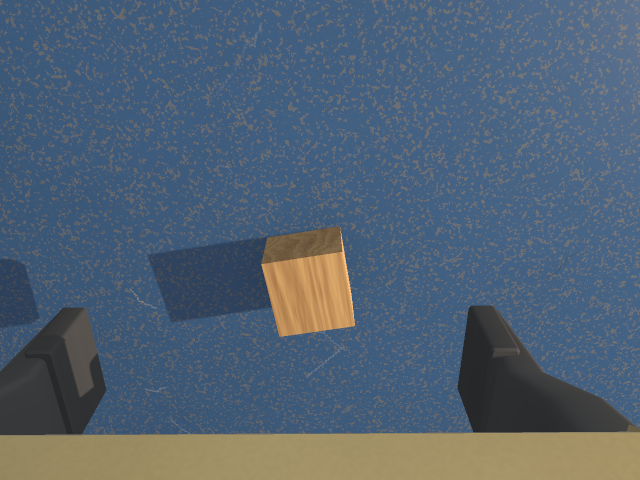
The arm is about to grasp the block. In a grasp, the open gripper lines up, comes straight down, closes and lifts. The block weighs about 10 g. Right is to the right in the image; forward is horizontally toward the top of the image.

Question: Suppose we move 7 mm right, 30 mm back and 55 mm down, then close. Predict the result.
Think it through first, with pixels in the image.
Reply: Open fingertips: (193, 324) and (433, 323)
Their height above the table: 14 mm
Way in: clear.
The fingers overlap it by 7 mm from their tips.
Width at the pads: 28 mm
Once gripped, the pads press on it about 5° from head-on.
Weight: about 10 g
Center of mass: (310, 280), 12 mm horizontally from the middle of where it's gripped
The pads can hold that.
Answer: It's held firmly, and lifts cleanly.
